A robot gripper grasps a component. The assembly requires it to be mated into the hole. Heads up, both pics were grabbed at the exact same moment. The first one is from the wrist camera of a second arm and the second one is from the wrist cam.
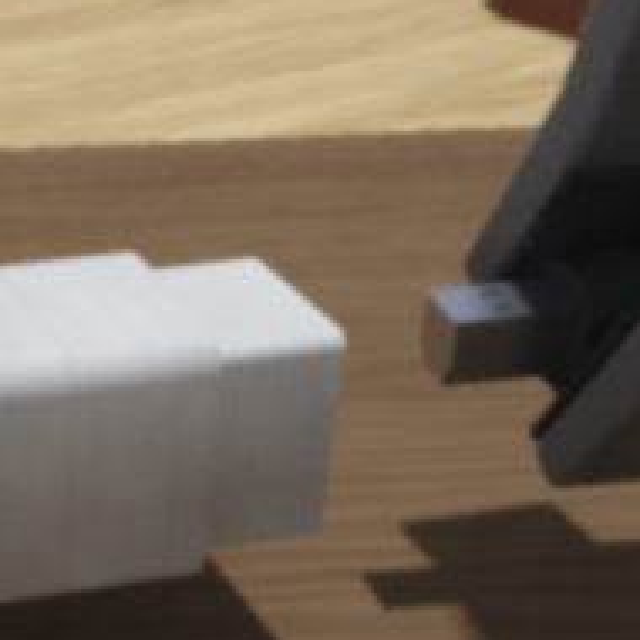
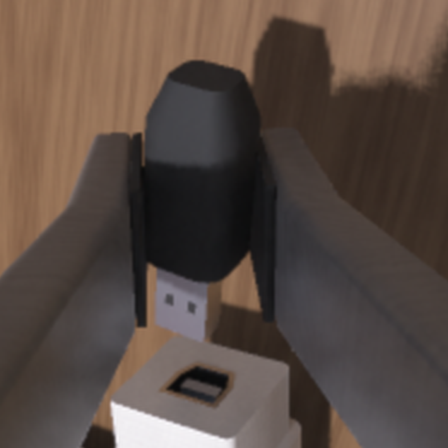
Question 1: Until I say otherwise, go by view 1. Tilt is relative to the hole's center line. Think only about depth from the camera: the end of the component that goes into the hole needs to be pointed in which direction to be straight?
Toward the camera
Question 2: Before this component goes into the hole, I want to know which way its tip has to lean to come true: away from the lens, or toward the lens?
Toward the lens
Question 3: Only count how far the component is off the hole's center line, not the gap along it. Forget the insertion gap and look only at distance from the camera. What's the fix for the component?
Move it away from the camera.
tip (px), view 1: [435, 341]
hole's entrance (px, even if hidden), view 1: [284, 394]
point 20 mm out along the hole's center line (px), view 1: [467, 369]
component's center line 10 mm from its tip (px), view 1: [533, 330]
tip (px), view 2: [191, 321]
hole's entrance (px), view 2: [201, 383]
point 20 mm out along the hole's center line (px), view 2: [194, 275]
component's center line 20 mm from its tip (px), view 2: [198, 205]
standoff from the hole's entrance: 14.9 mm
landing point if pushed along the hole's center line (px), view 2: [196, 401]
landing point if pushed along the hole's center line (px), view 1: [296, 359]
